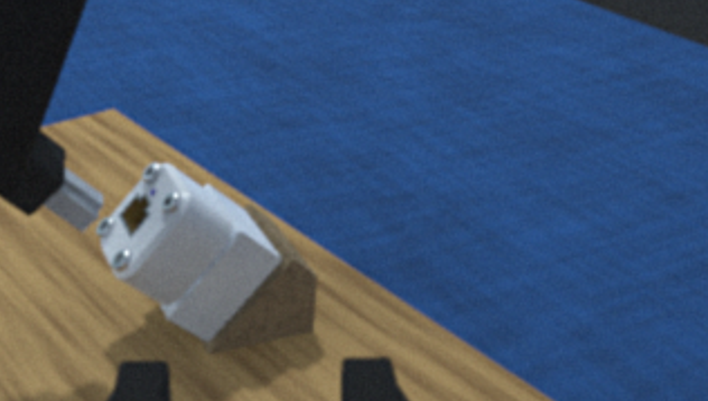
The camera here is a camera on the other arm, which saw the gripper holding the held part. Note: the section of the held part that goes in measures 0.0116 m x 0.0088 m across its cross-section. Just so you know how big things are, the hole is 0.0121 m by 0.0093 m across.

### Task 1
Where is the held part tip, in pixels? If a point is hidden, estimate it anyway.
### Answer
(90,212)

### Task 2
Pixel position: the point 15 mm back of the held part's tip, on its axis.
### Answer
(48,182)

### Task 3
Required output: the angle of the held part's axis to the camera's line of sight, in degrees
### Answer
67

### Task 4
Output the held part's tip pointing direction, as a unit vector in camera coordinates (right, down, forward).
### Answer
[0.68, 0.54, 0.50]

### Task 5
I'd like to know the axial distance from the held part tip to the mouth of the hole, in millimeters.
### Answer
12.8

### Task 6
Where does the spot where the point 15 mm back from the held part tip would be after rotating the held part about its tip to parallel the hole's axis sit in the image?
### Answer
(48,186)

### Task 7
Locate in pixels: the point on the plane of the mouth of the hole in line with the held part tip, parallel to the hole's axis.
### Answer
(124,234)

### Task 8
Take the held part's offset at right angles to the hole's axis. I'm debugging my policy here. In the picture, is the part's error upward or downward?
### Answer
Downward

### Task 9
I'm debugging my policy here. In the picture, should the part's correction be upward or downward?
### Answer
Upward

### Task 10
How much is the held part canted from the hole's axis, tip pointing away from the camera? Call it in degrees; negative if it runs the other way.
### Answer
-4

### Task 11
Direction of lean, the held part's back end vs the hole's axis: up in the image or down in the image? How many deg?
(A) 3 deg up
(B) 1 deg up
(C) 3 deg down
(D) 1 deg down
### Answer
A

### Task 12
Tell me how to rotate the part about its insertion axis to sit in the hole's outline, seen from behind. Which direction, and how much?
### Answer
Counterclockwise, 13 degrees

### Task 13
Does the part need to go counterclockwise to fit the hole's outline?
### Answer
Yes
